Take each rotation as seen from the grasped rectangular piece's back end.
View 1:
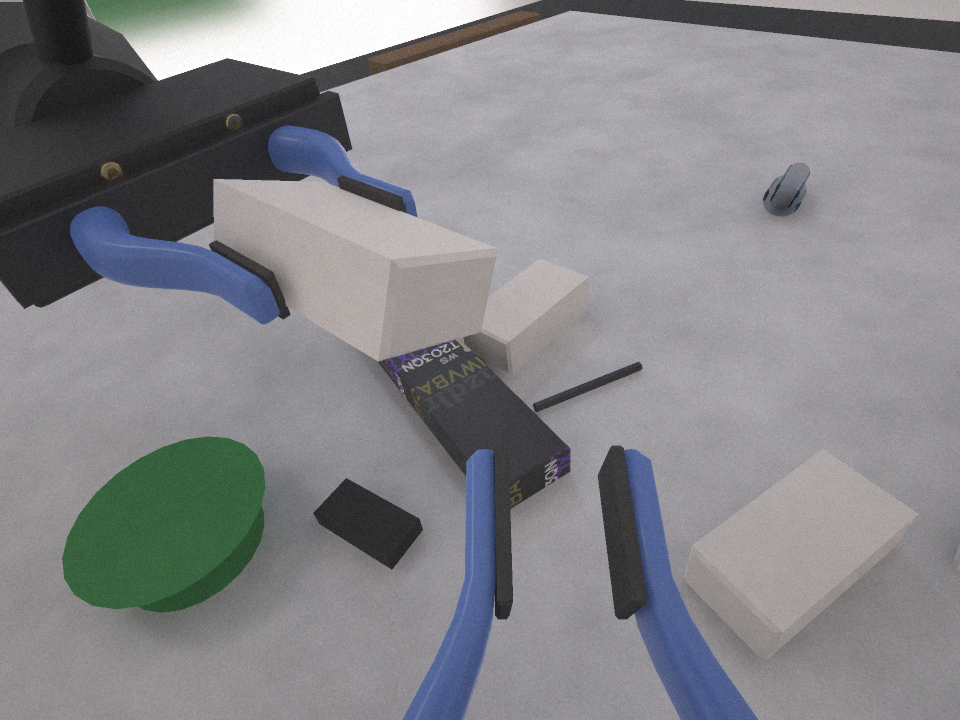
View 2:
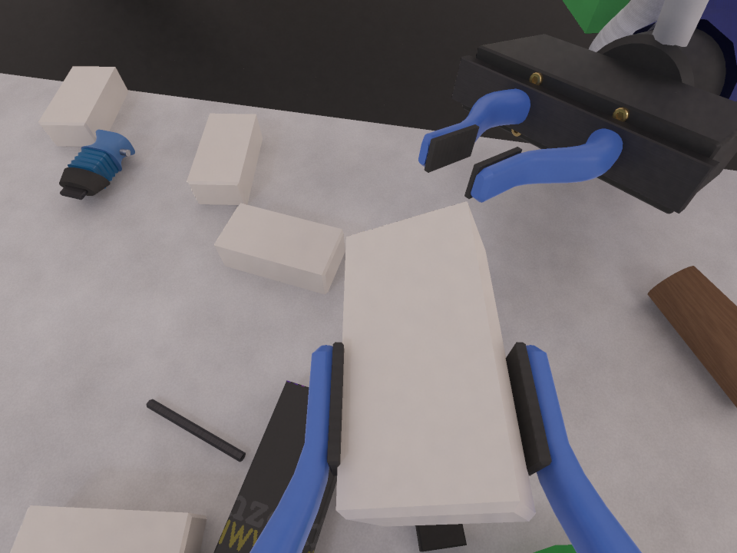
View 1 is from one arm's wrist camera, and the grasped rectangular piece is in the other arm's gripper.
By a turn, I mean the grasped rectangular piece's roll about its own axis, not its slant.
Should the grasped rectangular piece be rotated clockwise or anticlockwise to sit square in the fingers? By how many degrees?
24 deg clockwise
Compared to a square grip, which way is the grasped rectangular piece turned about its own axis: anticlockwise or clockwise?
anticlockwise
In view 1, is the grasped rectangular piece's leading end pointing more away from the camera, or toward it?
toward
